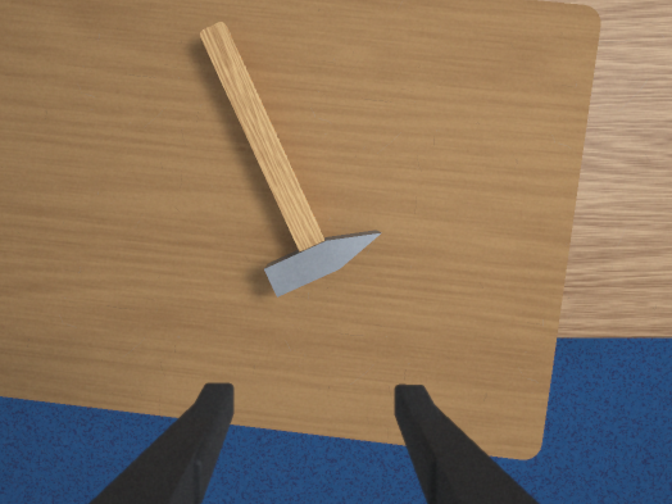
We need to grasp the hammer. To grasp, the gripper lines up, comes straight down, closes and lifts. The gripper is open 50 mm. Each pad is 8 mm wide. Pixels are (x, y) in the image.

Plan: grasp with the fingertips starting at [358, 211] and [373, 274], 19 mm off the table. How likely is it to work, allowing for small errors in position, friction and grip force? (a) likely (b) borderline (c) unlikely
b
